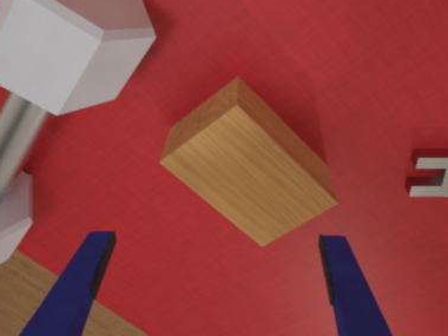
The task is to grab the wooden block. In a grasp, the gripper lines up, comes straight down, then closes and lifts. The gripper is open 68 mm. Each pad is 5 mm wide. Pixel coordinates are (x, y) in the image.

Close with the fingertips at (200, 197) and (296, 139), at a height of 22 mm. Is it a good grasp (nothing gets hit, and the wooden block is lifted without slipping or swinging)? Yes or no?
Yes
